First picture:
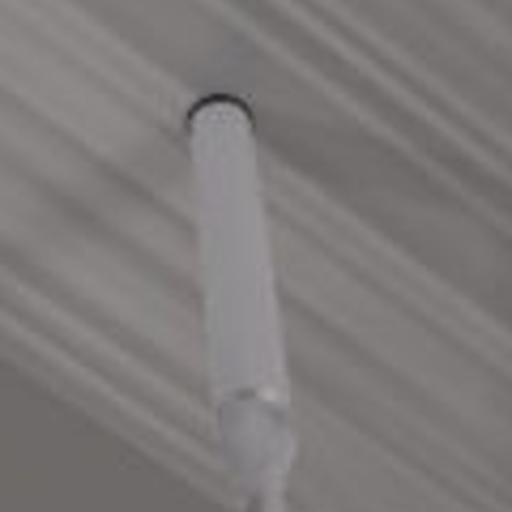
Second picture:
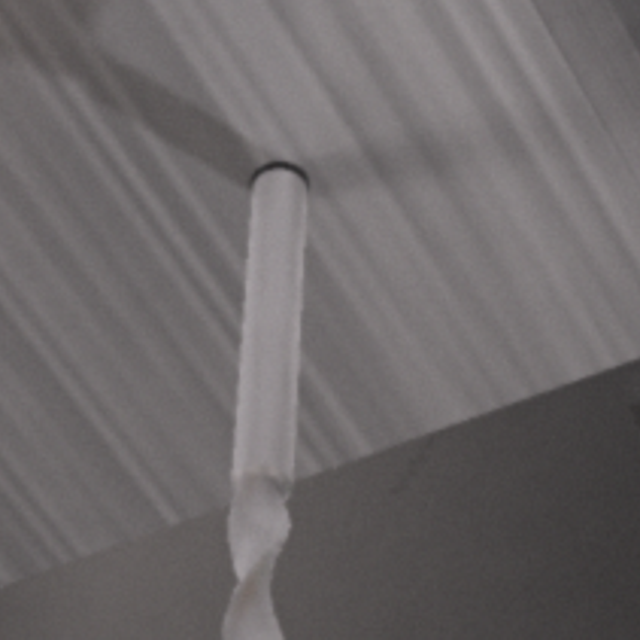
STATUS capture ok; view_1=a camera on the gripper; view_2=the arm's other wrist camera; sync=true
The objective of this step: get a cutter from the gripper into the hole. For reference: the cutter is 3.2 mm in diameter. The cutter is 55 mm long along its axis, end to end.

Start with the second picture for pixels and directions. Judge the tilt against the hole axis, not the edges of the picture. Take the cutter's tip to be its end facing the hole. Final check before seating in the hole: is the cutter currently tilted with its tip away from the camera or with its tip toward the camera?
It is tilted with its tip 2° away from the camera.
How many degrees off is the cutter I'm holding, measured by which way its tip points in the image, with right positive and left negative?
3°
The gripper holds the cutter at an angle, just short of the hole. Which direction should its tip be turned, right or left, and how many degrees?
Left, 3 degrees
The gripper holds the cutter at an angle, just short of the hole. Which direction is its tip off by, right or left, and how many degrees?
Right, 3 degrees
